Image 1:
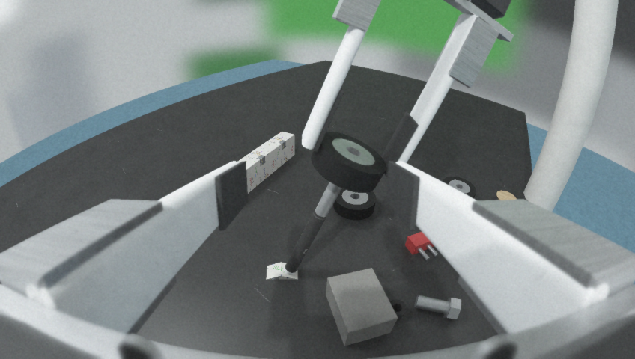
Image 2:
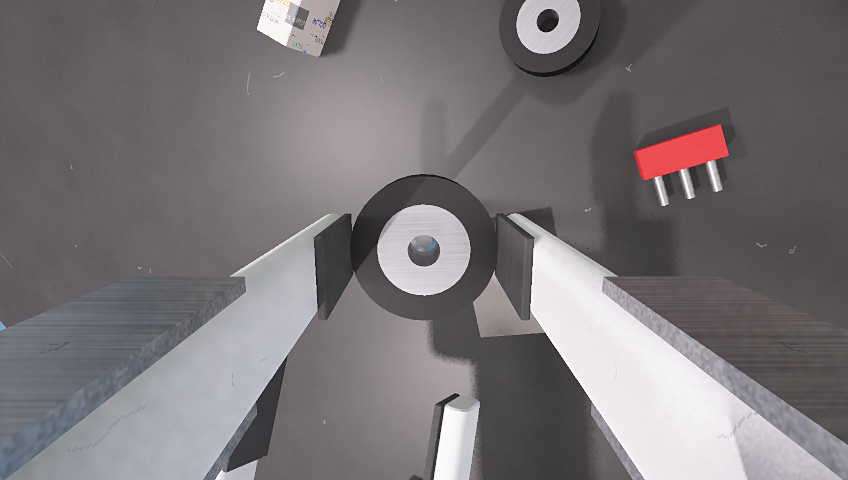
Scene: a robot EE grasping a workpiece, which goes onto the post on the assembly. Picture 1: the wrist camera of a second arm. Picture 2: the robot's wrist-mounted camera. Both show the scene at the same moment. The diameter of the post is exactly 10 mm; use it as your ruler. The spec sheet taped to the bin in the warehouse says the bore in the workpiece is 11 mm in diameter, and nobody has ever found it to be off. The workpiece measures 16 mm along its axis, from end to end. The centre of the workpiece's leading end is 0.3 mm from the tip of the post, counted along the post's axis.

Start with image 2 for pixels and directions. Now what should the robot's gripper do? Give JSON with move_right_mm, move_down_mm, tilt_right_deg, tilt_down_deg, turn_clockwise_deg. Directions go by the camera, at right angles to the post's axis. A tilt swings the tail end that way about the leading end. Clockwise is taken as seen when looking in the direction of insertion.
{"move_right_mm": 0.0, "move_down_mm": -0.3, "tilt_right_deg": 0, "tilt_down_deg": 0, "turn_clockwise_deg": 0}
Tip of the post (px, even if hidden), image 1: (343, 170)
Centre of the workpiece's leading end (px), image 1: (343, 170)
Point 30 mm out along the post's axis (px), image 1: (362, 134)
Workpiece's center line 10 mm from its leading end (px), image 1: (350, 158)
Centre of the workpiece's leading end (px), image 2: (423, 241)
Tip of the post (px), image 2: (423, 240)
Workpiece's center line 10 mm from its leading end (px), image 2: (423, 247)
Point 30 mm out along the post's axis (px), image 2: (424, 260)
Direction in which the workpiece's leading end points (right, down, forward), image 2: [0.00, -0.20, 0.98]
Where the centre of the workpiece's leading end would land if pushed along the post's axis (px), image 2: (423, 240)
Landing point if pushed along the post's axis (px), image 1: (343, 170)
